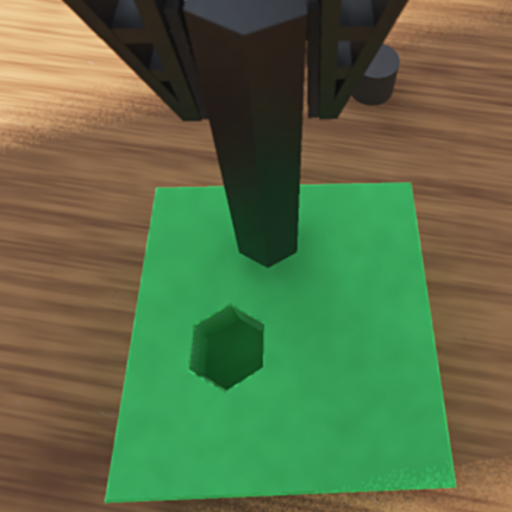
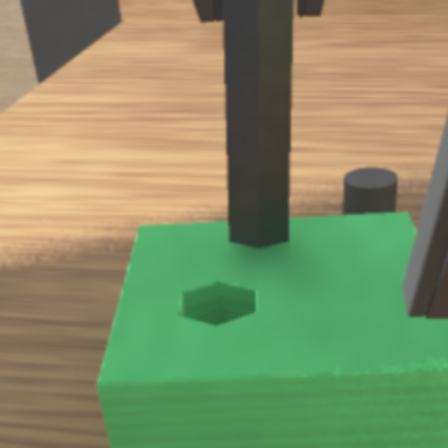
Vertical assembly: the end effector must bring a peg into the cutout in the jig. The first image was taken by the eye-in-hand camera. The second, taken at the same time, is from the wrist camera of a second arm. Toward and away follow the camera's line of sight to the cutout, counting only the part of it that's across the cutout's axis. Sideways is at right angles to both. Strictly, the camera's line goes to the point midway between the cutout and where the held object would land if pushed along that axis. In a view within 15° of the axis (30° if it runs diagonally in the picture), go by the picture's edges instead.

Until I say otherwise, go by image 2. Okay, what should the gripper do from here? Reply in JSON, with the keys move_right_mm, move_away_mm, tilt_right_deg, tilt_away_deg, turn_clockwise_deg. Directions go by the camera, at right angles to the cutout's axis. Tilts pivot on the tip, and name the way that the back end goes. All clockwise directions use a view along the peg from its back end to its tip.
{"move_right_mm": -12.1, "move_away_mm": -28.8, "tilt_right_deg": -3, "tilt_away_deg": -4, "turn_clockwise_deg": 0}
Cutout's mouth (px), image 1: [227, 346]
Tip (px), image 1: [268, 237]
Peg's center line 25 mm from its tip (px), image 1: [264, 192]
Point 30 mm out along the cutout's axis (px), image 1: [202, 323]
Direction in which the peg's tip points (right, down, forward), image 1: [-0.06, 0.53, 0.84]
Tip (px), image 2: [258, 235]
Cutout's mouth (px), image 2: [218, 302]
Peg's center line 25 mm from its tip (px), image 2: [258, 142]
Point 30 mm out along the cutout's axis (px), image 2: [207, 187]
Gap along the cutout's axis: 3.8 mm
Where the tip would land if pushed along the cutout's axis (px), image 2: [259, 248]
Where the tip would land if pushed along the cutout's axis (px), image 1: [269, 242]
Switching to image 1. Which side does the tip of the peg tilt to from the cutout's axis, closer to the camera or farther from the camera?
Closer
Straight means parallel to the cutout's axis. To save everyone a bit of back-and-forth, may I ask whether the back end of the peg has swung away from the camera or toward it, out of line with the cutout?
Away
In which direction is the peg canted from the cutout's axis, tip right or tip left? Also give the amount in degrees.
4.4° left
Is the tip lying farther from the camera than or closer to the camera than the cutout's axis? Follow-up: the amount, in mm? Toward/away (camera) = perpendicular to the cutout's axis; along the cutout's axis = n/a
21.4 mm farther
